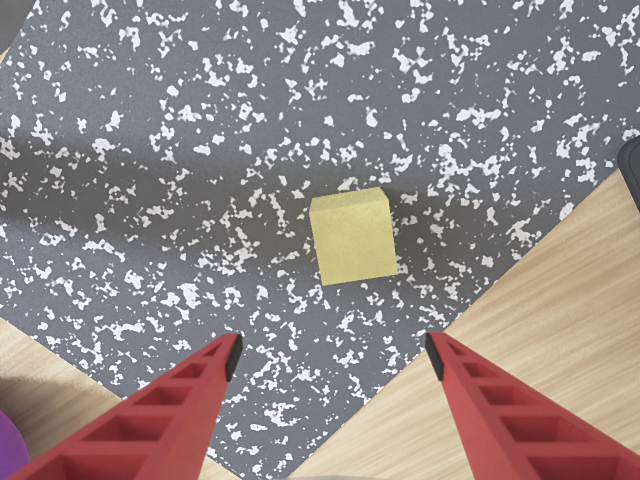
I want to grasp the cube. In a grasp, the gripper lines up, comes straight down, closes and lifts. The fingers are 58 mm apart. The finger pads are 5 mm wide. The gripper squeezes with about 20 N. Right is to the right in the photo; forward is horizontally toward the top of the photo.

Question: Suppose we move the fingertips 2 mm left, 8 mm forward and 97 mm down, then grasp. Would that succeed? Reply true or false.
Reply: false

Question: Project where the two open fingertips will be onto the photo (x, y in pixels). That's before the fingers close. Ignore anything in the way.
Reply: (275, 234) and (383, 233)

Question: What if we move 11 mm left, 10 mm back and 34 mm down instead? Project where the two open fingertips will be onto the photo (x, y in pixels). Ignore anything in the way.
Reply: (234, 320) and (377, 319)

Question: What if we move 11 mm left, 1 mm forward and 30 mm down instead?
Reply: (230, 299) and (379, 298)

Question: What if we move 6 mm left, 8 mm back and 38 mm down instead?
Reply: (248, 309) and (388, 308)

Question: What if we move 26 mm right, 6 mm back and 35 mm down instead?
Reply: (325, 309) and (469, 308)
